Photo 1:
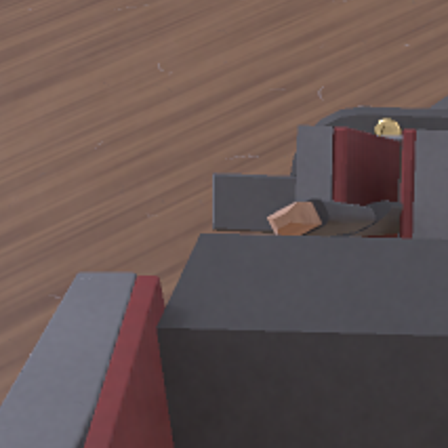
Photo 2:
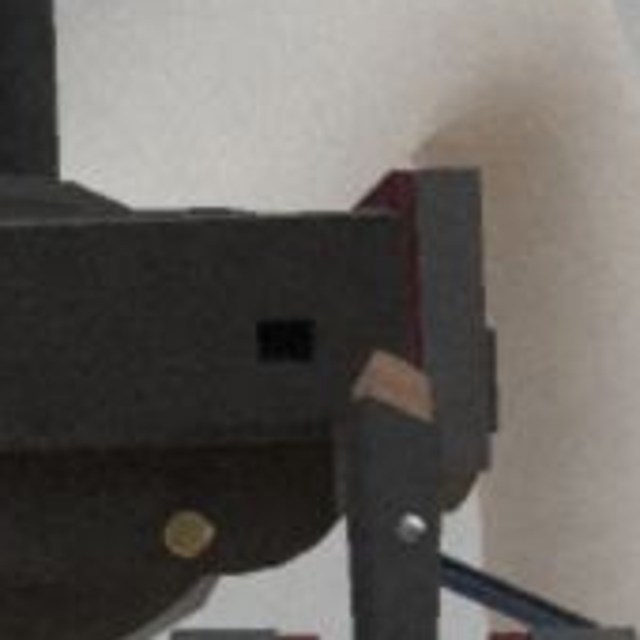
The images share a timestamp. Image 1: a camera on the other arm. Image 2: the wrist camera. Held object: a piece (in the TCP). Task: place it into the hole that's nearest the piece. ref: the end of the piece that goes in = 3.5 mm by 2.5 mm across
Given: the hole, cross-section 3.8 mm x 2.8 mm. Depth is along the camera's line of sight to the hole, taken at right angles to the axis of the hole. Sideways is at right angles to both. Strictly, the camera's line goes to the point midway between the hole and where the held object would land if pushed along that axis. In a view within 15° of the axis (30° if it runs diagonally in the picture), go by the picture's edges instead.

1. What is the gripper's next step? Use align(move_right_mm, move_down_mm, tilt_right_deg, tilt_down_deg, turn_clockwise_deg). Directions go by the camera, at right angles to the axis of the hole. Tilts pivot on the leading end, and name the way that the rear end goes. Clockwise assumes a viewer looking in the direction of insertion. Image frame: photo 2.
align(-5.0, -0.1, 5, -26, -29)

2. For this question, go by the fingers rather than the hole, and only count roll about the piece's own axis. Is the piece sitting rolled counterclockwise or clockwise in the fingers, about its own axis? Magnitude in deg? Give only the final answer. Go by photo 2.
Clockwise, 29 degrees
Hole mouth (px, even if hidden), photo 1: (302, 317)
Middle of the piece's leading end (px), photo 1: (282, 220)
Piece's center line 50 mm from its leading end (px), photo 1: (385, 219)
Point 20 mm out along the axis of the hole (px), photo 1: (333, 217)
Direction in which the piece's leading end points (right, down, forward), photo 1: [-0.13, 0.14, -0.98]
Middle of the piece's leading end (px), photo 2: (391, 364)
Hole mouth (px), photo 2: (286, 342)
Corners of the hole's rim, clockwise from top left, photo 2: (256, 322), (314, 320), (315, 363), (257, 365)
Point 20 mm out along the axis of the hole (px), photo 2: (306, 365)
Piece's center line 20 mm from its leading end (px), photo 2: (394, 557)
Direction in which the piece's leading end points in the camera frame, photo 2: [0.00, -0.63, 0.78]
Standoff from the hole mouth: 19 mm
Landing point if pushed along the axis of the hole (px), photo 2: (362, 343)
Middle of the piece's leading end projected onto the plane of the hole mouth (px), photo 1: (245, 318)

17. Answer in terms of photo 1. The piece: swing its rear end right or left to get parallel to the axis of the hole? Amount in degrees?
Left, 14 degrees

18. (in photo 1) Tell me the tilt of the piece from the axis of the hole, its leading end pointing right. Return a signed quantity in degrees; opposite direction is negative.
-14
